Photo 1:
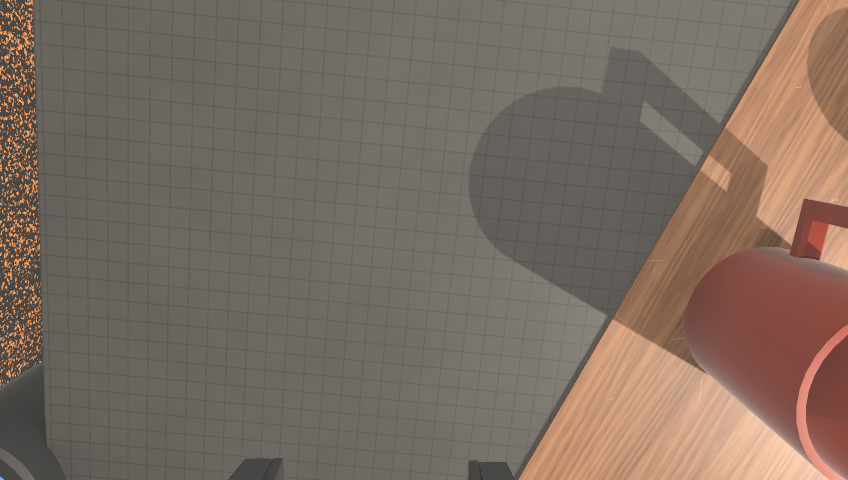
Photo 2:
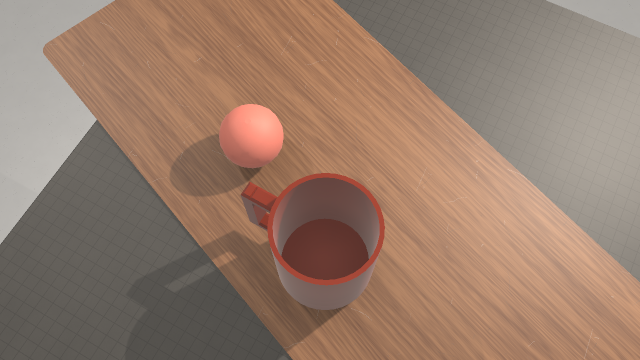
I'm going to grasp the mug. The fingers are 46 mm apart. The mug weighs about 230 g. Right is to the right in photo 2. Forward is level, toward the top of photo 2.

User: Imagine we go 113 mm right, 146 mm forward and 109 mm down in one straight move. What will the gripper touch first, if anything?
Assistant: The mug
